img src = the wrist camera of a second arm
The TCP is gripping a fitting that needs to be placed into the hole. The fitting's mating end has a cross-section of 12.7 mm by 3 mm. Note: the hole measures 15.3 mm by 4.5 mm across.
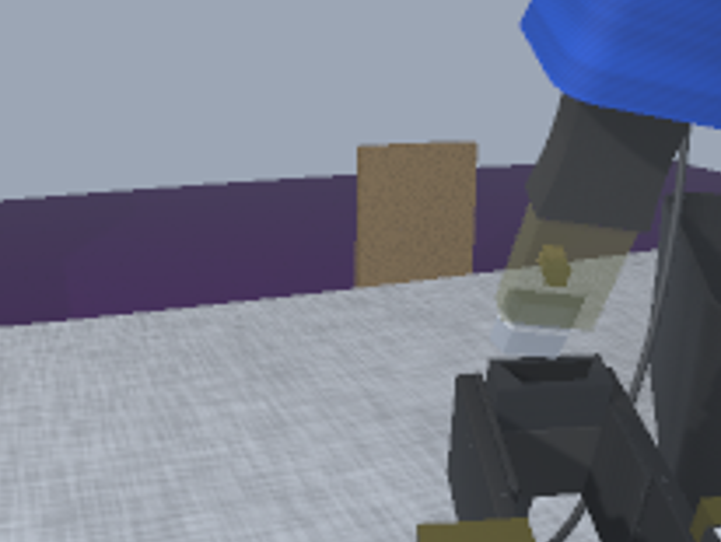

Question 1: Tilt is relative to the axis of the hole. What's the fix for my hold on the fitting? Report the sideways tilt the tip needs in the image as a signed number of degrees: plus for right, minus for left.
10.6°
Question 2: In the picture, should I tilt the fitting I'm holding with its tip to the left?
No
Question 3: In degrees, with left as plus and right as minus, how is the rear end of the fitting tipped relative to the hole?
-10.6°
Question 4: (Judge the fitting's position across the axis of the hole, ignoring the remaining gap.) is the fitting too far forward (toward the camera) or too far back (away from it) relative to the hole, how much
too far back, 2.9 mm
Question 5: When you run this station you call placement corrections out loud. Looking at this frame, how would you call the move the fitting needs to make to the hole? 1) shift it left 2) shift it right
2
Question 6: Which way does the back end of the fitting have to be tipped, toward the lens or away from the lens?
Away from the lens
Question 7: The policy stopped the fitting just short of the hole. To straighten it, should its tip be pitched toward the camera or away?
Its tip should be pitched toward the camera.
